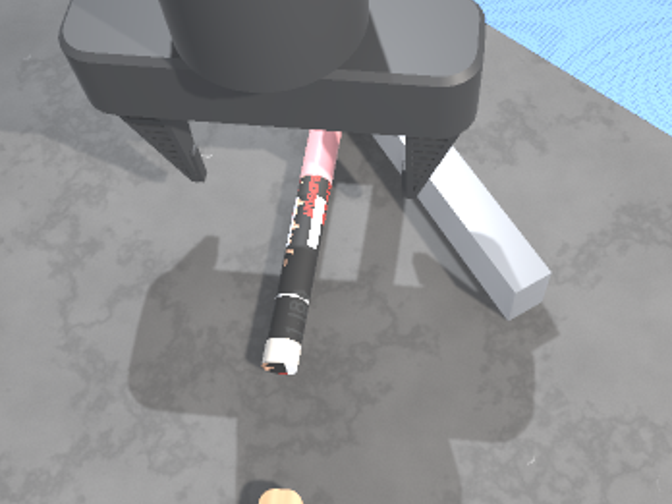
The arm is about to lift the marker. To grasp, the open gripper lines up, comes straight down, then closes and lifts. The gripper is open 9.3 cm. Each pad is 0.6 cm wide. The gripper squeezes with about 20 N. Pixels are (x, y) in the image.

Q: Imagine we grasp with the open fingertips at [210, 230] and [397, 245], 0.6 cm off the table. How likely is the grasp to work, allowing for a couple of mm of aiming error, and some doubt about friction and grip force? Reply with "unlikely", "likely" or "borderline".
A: likely
